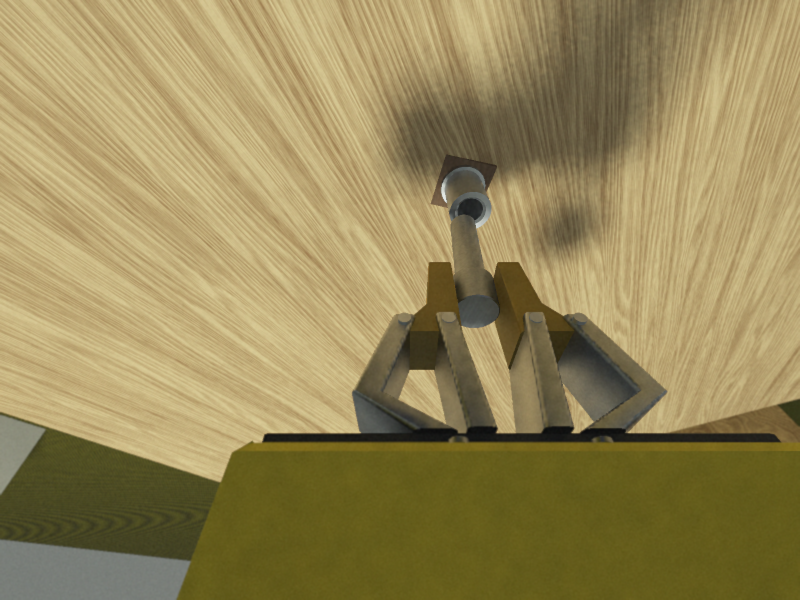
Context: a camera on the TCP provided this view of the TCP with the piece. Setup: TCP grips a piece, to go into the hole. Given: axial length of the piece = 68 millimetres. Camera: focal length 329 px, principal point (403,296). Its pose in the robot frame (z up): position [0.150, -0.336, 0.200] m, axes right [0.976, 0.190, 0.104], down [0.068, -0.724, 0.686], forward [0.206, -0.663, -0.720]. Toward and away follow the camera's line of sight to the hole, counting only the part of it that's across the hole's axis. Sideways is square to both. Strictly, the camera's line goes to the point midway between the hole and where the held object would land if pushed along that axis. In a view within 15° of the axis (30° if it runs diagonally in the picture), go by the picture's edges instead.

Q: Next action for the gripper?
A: Tilt the piece's tail end 3° to the right, pivoting on its tip. Shift the piece 6.1 mm to the right and 2.4 mm nearer to the camera. Then guide it straight in.
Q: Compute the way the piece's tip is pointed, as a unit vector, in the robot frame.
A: [0.16, 0.02, -0.99]
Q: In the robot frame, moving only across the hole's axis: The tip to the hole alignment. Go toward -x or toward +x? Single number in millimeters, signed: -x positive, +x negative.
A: -3.9
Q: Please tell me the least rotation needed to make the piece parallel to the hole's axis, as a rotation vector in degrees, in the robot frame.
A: [-1, 3, 0]
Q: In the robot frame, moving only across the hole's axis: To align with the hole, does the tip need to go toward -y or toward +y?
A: +y
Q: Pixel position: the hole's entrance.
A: (470,211)
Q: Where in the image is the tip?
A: (462,225)
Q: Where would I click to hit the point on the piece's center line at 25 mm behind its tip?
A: (466,251)
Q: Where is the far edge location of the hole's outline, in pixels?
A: (473,222)
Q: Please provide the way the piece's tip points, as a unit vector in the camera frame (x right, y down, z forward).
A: [0.05, -0.68, 0.73]
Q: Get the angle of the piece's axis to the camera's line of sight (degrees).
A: 31
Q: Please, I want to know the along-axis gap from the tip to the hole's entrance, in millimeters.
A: 7.9
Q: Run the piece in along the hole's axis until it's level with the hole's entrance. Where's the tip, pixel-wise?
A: (461,218)
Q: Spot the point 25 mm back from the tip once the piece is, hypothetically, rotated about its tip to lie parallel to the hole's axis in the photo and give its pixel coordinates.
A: (469,251)
